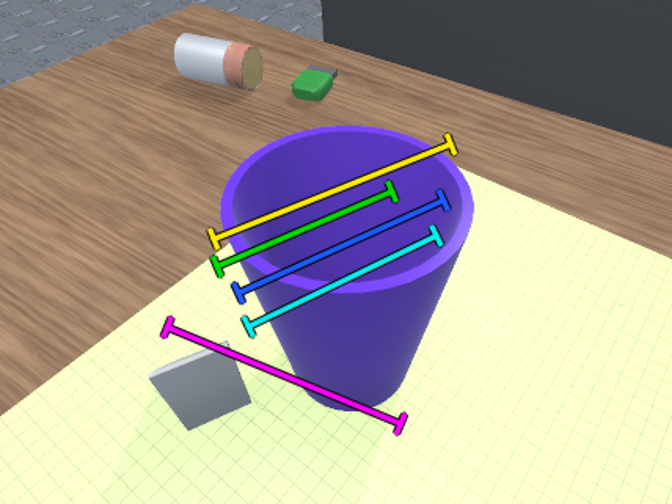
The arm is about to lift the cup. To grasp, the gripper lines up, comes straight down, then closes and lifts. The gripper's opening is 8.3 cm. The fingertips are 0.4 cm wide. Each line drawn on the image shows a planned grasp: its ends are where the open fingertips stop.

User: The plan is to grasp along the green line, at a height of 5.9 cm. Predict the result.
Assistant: It slips out as the fingers close.
